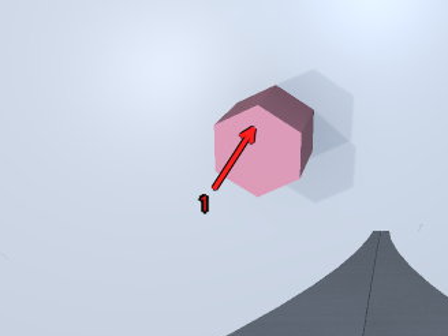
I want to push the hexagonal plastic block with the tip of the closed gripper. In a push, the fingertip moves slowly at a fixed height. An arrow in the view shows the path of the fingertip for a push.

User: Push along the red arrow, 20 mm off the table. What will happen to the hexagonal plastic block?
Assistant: It slides, and turns clockwise by about 50° (seen from above).
